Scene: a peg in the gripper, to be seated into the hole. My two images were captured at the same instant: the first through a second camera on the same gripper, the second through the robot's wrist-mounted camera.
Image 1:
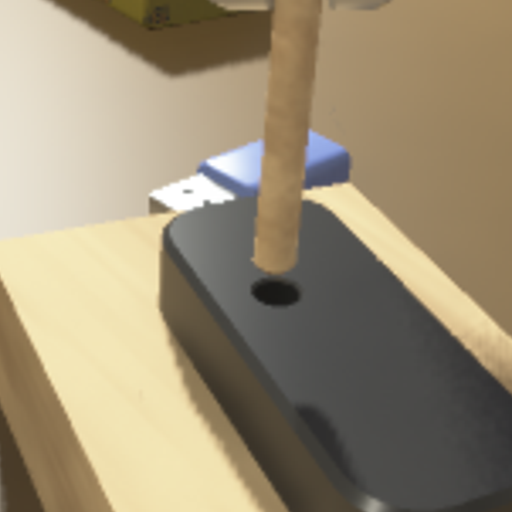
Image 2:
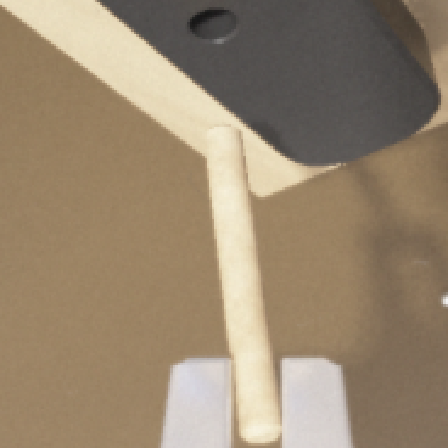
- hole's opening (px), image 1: [277, 291]
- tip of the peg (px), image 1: [274, 266]
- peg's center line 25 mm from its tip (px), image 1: [294, 40]
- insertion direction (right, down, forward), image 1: [-0.13, 0.89, 0.44]
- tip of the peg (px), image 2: [222, 130]
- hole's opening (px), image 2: [213, 26]
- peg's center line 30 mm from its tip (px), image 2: [255, 379]
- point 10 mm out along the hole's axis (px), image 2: [223, 100]
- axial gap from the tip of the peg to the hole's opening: 8.4 mm
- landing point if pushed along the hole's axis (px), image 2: [214, 72]
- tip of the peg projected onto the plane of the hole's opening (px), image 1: [267, 333]

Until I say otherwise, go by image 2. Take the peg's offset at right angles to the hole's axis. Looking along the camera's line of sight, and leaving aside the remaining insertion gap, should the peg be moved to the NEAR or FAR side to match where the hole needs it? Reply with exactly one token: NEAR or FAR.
NEAR

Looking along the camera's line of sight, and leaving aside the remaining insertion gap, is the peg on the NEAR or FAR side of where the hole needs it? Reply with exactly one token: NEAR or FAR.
FAR
